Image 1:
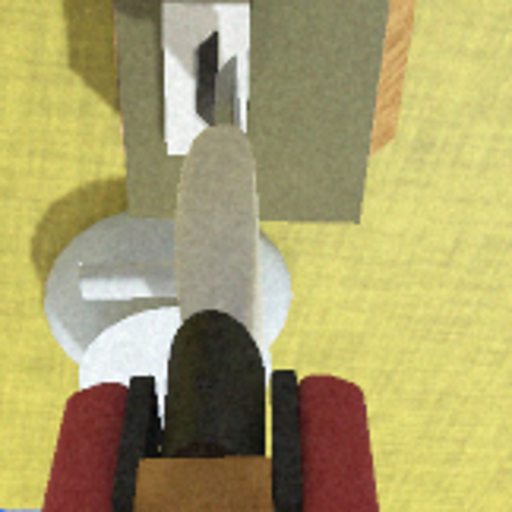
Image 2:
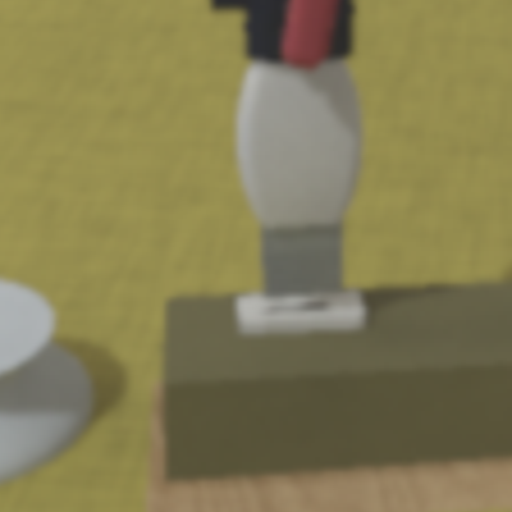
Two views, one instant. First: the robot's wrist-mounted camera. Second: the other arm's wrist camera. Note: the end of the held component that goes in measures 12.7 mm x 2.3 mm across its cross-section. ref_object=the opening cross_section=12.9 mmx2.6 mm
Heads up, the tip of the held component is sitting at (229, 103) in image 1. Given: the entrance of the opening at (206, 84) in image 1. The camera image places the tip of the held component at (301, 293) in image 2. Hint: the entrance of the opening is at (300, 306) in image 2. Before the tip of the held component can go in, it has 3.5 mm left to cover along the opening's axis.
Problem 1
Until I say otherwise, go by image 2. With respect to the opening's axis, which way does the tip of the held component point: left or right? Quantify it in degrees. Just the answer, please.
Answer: 0°
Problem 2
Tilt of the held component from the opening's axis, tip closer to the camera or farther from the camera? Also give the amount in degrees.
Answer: 0°
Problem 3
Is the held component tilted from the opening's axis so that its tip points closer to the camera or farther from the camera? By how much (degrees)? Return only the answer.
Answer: 0°
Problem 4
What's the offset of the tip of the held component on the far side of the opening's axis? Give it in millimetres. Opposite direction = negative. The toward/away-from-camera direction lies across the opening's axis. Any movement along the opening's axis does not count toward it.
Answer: -2.7
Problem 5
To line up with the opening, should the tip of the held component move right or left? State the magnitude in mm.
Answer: 0.2 mm left
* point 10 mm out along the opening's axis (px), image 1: (202, 138)
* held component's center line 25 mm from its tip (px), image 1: (222, 257)
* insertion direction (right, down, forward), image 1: [0.04, -0.72, 0.69]
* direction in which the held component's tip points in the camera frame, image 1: [0.04, -0.72, 0.69]
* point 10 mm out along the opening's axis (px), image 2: (300, 250)
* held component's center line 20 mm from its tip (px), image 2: (300, 178)
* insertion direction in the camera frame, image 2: [-0.06, 0.94, 0.35]
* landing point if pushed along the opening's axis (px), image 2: (301, 313)
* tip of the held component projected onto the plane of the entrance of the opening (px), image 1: (230, 84)
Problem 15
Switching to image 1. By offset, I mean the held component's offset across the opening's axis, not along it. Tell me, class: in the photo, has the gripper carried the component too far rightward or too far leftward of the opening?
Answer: It has carried it too far rightward.
